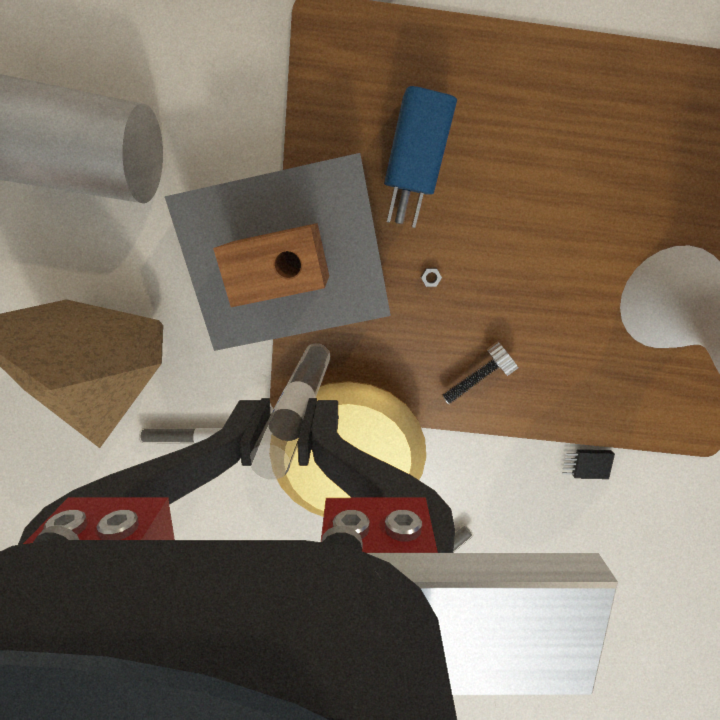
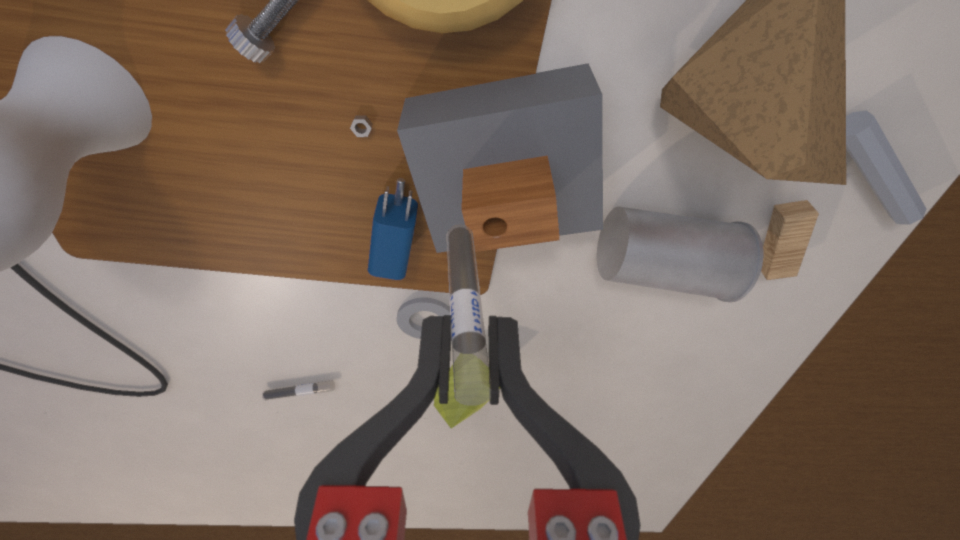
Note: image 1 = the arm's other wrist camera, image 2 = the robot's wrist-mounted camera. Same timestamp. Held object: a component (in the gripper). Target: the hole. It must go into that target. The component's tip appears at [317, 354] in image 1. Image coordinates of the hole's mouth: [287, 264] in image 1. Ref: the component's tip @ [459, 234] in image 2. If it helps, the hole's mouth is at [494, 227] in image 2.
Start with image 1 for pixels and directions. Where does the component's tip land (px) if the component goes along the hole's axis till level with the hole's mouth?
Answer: [324, 327]
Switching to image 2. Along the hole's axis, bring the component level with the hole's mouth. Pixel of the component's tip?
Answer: [462, 176]
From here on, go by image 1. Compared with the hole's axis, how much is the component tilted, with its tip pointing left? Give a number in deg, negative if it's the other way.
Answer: -4.5
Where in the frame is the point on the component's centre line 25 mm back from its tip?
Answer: [304, 384]
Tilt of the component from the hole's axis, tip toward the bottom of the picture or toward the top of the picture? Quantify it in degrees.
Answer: 2.9° up
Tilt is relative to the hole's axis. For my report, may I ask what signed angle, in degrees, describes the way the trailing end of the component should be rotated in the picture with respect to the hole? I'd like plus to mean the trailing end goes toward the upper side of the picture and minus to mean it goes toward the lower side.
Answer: +2.9°
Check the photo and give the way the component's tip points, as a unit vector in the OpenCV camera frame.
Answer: [0.08, -0.37, 0.92]
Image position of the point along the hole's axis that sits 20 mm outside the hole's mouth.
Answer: [279, 272]
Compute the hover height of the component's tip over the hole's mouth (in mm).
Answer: 37
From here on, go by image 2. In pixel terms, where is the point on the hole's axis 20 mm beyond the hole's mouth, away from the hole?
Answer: [496, 258]
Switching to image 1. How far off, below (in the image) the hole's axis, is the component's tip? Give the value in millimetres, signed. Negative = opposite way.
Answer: +27
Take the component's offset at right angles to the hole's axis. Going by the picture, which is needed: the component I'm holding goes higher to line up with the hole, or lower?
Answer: higher
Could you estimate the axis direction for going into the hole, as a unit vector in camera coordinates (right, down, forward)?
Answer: [0.00, -0.33, 0.94]
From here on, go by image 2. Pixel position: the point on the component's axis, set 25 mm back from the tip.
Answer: [463, 281]
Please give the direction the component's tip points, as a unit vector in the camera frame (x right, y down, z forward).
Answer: [-0.07, -0.65, 0.76]
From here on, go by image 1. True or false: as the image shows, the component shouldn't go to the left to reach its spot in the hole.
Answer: False
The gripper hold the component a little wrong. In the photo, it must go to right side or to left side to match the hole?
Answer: Left side
